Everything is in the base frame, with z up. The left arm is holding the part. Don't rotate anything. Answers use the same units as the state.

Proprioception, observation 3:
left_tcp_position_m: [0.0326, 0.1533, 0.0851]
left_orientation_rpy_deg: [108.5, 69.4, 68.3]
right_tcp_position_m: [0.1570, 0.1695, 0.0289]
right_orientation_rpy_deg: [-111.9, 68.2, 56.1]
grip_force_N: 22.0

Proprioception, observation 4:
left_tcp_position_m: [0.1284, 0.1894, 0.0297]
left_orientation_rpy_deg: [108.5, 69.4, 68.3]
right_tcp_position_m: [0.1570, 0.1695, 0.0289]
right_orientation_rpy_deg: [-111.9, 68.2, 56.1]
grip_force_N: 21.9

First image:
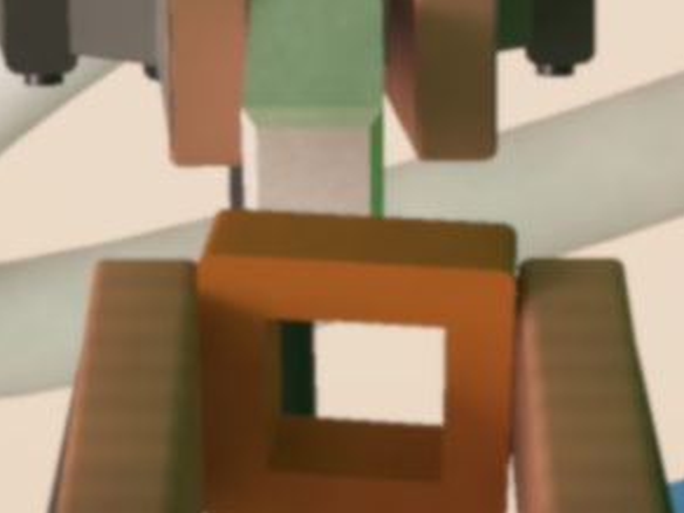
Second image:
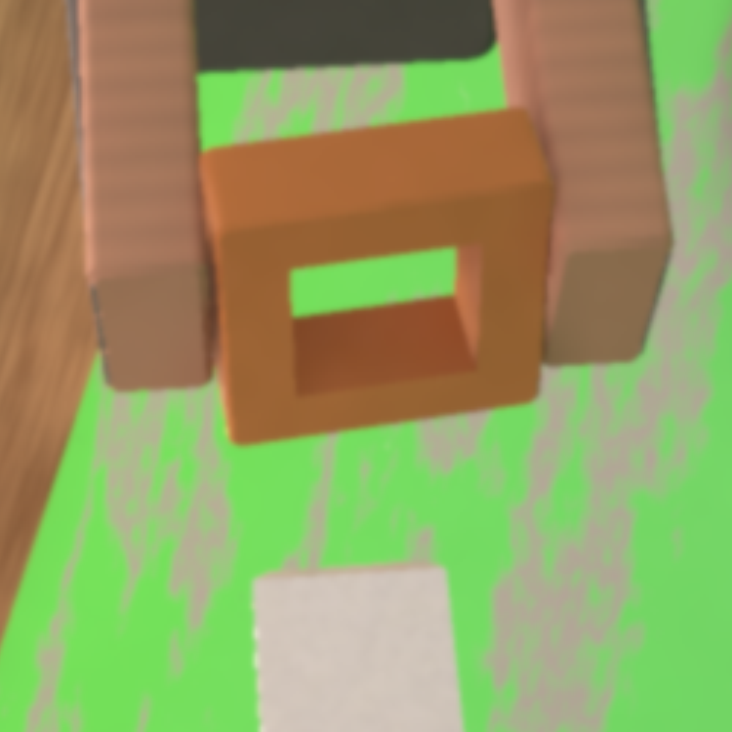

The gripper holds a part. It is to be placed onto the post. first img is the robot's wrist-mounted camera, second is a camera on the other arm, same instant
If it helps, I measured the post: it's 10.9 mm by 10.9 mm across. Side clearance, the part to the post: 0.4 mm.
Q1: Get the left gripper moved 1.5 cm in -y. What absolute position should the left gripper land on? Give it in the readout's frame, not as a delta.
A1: [0.1284, 0.1744, 0.0297]
